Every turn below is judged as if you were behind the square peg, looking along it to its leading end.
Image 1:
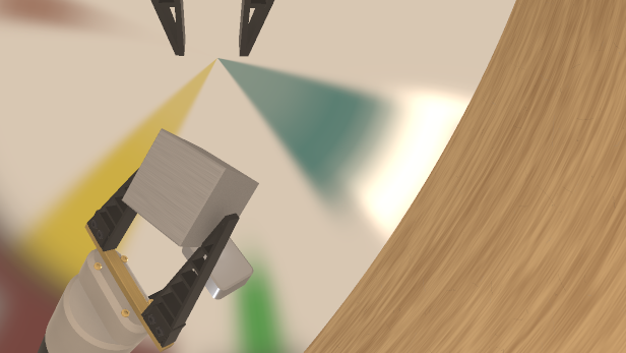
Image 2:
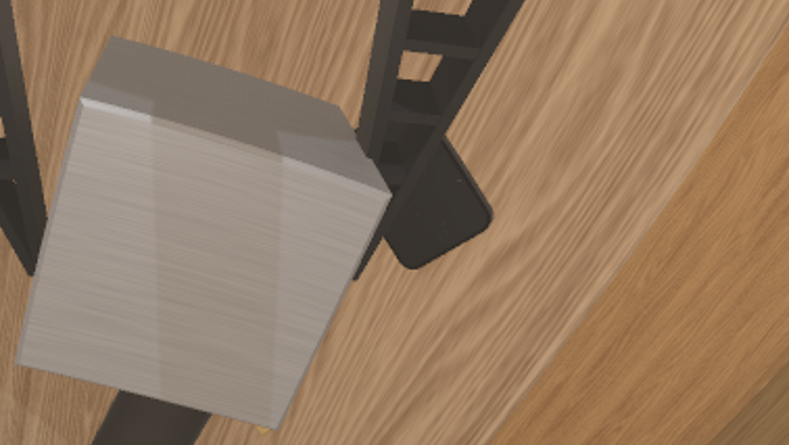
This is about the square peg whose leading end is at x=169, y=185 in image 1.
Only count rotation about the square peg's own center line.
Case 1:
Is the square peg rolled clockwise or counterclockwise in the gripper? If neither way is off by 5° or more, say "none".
clockwise
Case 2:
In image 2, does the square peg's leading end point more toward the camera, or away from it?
away
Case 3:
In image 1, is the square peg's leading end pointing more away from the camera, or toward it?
toward
